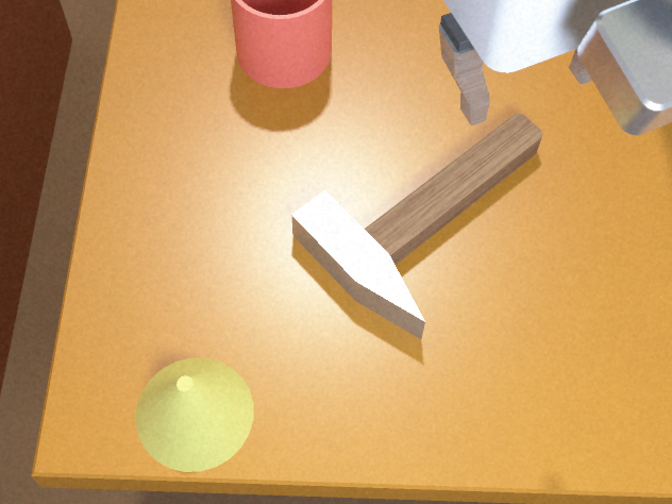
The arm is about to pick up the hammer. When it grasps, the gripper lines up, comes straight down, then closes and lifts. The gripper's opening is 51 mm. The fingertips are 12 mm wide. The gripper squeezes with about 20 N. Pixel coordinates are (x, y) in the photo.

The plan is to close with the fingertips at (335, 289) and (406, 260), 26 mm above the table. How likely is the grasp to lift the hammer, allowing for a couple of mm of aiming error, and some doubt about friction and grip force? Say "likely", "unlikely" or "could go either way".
could go either way
